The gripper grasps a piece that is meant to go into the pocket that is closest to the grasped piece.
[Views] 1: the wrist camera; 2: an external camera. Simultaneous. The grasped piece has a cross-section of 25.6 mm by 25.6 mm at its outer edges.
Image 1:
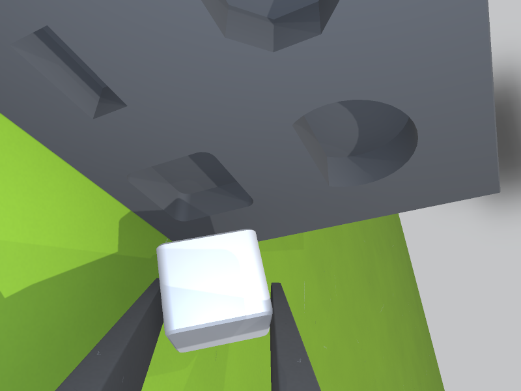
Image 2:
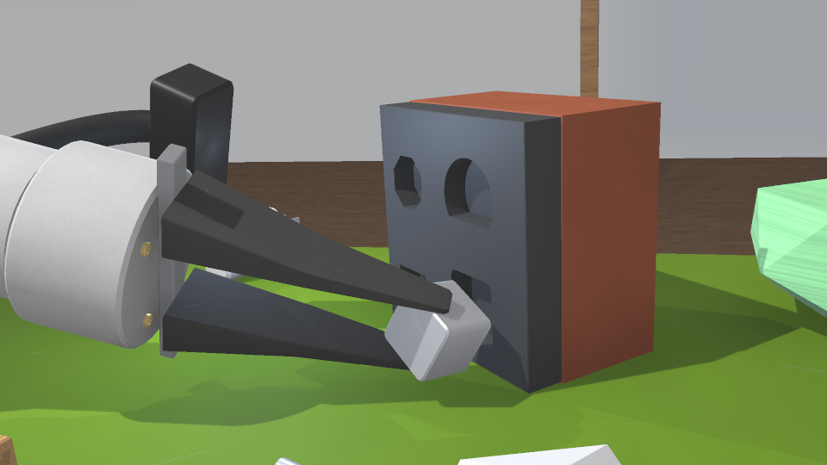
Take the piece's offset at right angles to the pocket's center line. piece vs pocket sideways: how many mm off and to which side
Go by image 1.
7 mm, right
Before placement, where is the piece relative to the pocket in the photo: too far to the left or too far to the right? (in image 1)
It's too far to the right.
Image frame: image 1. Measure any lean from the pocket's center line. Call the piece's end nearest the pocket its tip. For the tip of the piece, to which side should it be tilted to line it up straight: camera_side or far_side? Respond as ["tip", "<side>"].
["tip", "far_side"]
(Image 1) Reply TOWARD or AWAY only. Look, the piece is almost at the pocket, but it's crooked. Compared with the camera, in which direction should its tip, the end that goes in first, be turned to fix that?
AWAY
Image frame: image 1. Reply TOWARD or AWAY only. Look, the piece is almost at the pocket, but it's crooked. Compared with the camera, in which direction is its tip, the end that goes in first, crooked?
TOWARD
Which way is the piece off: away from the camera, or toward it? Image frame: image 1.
away
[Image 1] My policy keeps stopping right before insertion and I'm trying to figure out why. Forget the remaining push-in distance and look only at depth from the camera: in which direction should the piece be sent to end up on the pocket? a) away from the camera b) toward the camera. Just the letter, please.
b
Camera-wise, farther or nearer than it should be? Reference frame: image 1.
Farther
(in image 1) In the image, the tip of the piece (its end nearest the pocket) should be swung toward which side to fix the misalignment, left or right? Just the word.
right
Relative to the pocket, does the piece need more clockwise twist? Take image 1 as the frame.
No.
